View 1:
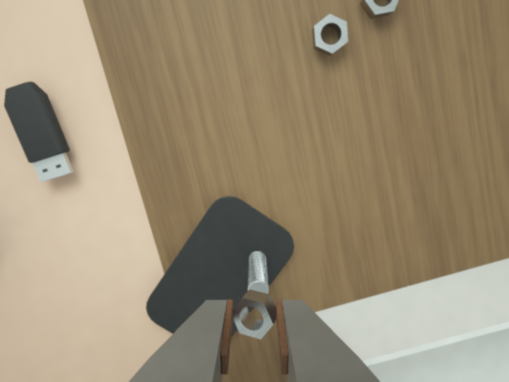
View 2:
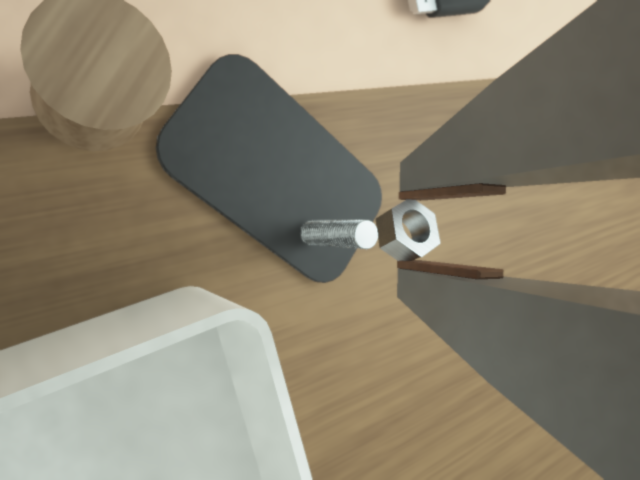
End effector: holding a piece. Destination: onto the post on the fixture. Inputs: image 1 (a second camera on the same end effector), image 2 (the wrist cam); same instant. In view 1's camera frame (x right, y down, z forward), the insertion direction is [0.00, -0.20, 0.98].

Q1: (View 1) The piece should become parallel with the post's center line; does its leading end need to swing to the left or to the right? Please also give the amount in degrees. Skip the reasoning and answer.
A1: Left, 21°

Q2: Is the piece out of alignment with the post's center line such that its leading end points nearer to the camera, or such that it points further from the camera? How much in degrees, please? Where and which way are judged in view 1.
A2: Further, 1°

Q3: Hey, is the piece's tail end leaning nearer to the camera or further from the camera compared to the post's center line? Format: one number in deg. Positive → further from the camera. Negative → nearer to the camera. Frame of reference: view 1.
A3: -1

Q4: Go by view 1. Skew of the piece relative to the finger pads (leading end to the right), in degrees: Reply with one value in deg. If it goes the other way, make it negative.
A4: 21
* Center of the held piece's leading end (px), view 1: (258, 308)
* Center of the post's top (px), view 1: (258, 290)
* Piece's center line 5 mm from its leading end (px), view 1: (253, 315)
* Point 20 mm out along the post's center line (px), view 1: (258, 319)
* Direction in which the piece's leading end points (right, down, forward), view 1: [0.35, -0.18, 0.92]
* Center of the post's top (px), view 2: (366, 234)
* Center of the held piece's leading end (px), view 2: (398, 235)
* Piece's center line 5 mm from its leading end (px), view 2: (411, 228)
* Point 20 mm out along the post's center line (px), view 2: (417, 236)
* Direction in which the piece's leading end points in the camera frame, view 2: [-0.48, 0.32, 0.82]
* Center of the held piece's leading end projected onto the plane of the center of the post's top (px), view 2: (366, 234)
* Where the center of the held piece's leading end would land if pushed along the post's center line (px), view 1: (258, 290)

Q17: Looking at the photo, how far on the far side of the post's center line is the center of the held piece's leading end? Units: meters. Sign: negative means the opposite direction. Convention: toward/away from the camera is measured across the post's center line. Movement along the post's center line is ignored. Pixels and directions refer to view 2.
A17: 0.0000
